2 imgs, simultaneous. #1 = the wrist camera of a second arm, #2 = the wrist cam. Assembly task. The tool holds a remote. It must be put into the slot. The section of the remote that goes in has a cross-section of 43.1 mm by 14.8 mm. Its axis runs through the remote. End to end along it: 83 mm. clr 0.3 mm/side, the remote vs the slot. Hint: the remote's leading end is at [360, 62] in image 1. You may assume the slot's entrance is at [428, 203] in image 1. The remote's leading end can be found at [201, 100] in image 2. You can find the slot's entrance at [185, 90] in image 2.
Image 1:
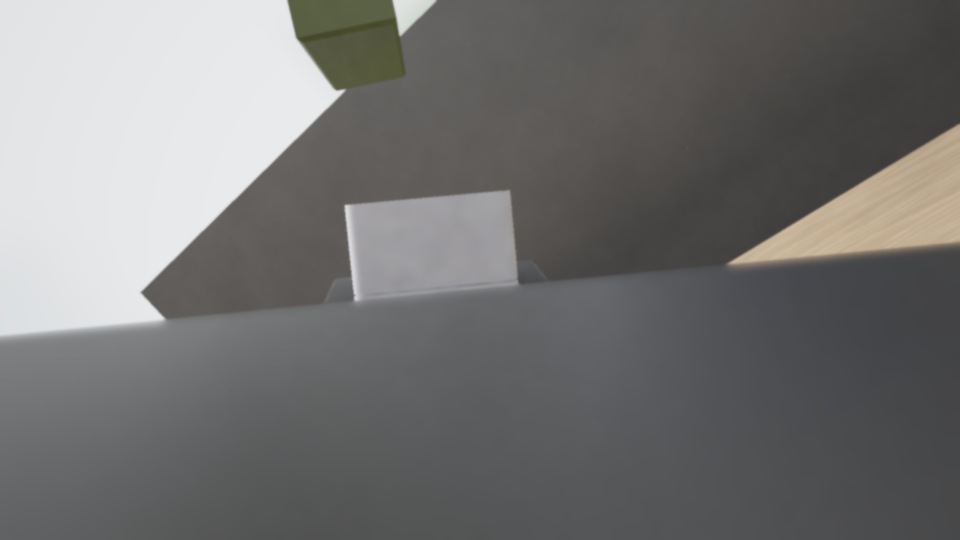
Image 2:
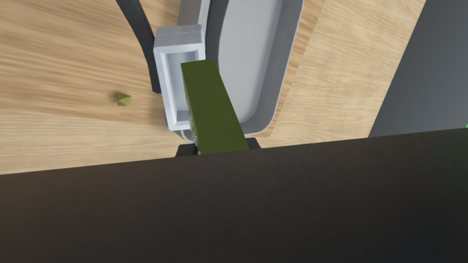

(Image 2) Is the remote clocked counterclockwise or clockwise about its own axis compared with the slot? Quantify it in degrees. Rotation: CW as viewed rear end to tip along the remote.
0°
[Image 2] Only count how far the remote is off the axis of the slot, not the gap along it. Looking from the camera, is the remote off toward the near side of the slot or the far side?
Near side
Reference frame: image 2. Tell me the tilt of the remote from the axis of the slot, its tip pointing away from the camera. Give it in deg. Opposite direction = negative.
1
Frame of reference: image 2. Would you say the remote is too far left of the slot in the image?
No
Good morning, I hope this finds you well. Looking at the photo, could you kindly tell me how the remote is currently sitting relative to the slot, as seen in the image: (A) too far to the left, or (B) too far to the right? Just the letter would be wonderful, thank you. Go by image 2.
B
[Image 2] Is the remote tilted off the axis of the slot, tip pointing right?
no
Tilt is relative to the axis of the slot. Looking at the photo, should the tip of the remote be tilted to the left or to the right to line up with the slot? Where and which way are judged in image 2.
To the right.
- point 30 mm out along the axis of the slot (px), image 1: [412, 39]
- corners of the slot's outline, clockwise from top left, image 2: [164, 55], [194, 52], [203, 120], [176, 123]
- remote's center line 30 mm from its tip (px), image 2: [212, 138]
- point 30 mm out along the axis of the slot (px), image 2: [184, 124]
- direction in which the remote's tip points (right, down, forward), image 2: [-0.22, -0.60, 0.77]
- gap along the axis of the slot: 25 mm
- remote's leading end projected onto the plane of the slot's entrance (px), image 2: [200, 74]
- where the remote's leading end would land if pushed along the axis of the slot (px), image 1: [375, 206]
